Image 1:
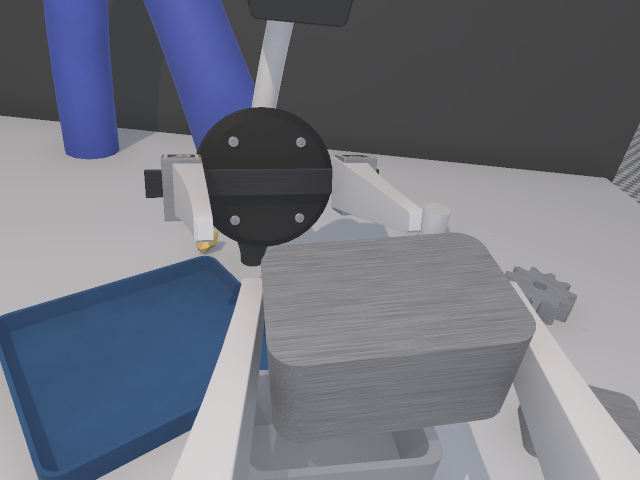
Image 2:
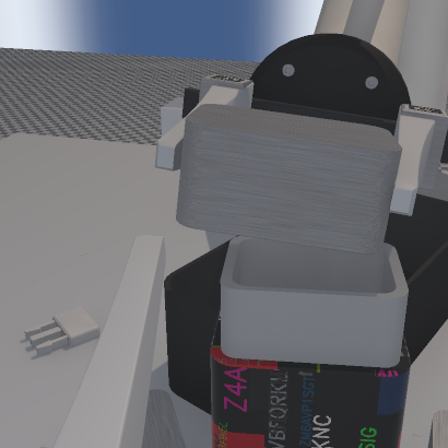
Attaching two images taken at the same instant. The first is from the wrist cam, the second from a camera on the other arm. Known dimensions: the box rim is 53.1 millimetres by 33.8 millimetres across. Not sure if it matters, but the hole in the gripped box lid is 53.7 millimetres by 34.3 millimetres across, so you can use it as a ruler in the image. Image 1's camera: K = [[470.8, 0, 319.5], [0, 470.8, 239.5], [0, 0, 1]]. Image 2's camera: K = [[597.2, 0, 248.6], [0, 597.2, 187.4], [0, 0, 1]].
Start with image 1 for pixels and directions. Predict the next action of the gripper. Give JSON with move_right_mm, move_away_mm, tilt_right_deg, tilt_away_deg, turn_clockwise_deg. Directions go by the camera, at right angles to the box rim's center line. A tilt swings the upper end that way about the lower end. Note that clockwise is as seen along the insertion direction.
{"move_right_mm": -8.8, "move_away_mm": -5.7, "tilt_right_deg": 3, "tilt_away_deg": 8, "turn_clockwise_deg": -1}
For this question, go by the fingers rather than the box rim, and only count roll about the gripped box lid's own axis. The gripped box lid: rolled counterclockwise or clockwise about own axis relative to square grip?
Counterclockwise
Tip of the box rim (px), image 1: [333, 413]
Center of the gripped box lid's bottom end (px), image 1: [377, 366]
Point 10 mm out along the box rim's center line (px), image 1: [338, 388]
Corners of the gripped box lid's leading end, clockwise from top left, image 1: [265, 323], [454, 305], [512, 416], [274, 447]
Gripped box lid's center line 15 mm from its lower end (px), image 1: [383, 327]
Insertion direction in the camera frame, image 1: [-0.11, 0.85, 0.51]
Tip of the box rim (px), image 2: [312, 263]
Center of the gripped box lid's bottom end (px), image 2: [279, 218]
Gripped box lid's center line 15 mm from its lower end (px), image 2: [287, 169]
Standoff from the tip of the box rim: 15.3 mm
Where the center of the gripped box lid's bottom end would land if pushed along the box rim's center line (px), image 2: [278, 265]
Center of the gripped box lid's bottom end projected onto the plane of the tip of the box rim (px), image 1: [368, 405]
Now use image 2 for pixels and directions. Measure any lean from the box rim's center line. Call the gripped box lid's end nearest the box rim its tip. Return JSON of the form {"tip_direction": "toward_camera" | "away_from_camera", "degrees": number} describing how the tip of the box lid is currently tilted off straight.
{"tip_direction": "toward_camera", "degrees": 6}
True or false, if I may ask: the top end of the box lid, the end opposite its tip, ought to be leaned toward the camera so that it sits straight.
True
